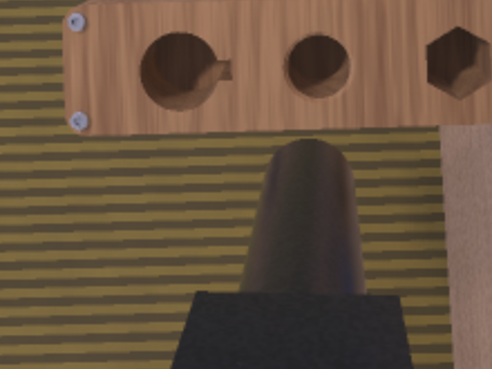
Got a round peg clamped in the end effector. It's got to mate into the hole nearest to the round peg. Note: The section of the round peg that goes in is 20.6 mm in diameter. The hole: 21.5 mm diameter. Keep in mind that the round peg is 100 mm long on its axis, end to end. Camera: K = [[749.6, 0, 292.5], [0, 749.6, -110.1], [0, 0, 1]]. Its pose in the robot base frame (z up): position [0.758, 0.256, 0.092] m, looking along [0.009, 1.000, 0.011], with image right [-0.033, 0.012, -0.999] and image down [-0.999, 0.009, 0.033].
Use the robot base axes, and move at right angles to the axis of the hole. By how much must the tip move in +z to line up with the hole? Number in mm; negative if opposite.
-4
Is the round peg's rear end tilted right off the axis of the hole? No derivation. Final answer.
No
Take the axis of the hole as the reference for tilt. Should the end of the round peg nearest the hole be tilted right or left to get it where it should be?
left
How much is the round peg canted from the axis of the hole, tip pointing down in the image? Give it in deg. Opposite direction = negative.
1
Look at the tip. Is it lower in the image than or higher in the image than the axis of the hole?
Lower
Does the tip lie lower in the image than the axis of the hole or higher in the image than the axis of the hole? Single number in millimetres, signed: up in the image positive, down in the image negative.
-7
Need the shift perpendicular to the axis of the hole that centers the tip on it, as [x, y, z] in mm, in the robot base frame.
[7.0, 0.0, -4.5]
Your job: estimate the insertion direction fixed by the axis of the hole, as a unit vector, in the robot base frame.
[0.00, 1.00, 0.00]
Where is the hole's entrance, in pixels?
(319, 67)
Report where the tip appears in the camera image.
(308, 184)
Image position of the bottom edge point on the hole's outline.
(319, 99)
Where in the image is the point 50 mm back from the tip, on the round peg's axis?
(302, 299)
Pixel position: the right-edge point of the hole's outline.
(350, 67)
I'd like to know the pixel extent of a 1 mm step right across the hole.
3.0
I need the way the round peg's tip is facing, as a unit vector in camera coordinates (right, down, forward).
[0.04, 0.02, 1.00]
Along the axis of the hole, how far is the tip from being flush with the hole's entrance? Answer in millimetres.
Can't tell exactly from nearly end-on: about 63 to 90 mm. A side view would settle it.
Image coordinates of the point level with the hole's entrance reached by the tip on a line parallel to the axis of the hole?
(306, 88)
